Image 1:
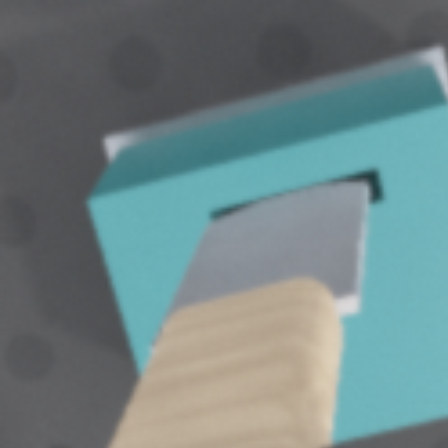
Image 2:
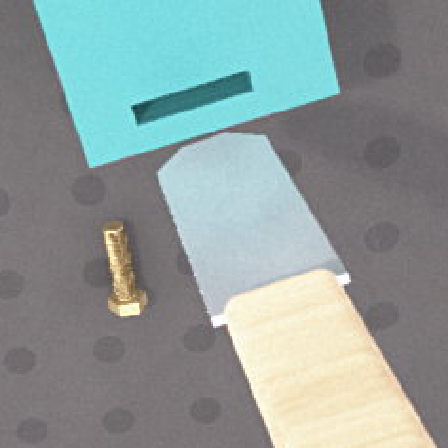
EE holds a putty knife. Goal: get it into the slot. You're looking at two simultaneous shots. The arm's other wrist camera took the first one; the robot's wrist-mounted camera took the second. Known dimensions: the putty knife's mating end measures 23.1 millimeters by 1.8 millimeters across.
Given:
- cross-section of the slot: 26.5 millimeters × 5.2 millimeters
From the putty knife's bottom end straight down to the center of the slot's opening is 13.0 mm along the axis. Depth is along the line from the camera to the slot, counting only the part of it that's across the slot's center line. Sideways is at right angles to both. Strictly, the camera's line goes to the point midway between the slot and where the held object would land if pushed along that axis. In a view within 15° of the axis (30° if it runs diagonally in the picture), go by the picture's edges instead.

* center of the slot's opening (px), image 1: [296, 206]
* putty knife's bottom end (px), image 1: [291, 195]
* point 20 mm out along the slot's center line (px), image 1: [294, 237]
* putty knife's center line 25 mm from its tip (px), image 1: [278, 240]
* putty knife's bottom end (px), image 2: [203, 141]
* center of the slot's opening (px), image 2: [192, 98]
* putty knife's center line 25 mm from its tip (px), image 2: [229, 195]
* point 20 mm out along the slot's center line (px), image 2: [206, 137]
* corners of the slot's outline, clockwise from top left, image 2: [130, 105], [248, 69], [254, 90], [137, 126]
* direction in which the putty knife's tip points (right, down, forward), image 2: [-0.06, -0.45, 0.89]
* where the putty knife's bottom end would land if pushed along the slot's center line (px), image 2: [195, 116]
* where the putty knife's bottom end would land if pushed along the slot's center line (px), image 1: [292, 177]
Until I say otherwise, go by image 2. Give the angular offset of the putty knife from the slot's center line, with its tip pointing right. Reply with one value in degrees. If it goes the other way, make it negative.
-3
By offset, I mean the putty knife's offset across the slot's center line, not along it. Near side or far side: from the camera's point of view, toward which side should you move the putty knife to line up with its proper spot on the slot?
Near side
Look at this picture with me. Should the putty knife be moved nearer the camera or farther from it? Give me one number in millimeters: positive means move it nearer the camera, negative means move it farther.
+4.4 mm
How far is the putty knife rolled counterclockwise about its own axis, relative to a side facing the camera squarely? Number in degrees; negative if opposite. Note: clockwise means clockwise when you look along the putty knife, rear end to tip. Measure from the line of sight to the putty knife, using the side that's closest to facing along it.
-8
